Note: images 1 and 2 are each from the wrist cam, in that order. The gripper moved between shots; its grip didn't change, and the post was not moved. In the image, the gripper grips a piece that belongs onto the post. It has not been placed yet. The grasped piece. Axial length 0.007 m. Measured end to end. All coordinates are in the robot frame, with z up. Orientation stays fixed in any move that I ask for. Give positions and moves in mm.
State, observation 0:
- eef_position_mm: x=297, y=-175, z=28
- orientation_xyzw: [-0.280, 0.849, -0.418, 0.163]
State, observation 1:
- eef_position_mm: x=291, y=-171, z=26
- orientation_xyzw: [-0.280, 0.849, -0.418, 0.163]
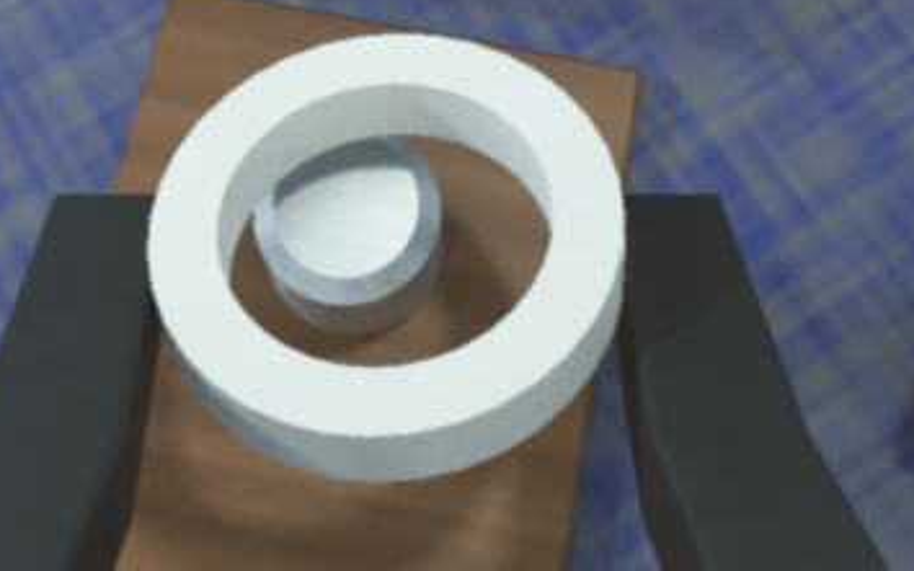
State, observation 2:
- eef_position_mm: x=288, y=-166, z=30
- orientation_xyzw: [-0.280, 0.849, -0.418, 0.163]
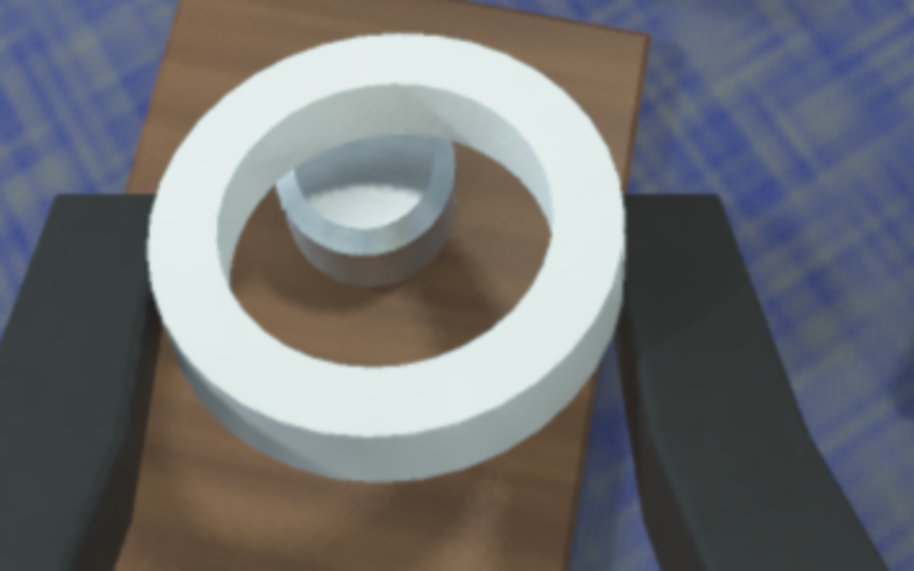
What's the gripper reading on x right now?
288
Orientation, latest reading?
[-0.280, 0.849, -0.418, 0.163]
